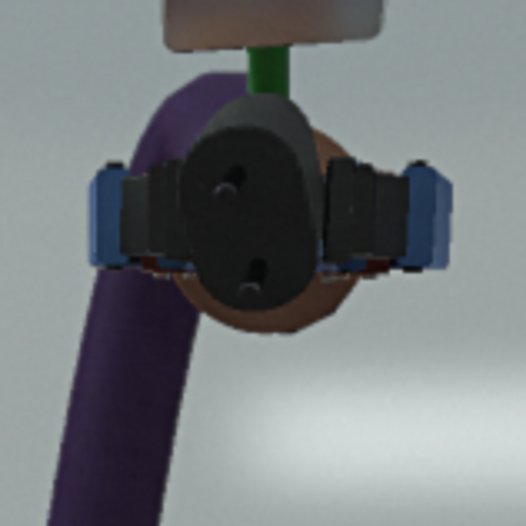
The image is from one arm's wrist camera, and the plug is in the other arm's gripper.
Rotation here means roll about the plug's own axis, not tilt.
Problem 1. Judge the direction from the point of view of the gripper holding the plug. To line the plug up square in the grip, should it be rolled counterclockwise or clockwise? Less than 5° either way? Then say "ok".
counterclockwise

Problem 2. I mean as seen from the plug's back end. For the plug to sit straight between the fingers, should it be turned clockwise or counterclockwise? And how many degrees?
14° counterclockwise
